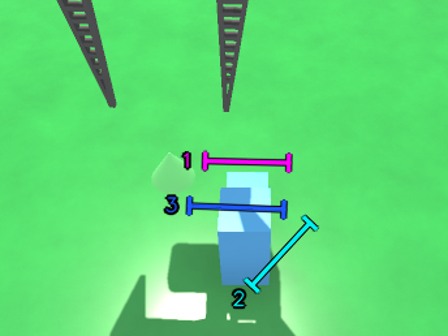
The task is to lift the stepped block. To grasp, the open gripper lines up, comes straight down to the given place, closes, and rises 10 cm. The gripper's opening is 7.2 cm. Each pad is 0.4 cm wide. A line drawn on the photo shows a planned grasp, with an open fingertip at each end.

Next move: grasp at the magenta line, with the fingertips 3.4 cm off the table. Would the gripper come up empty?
Yes.
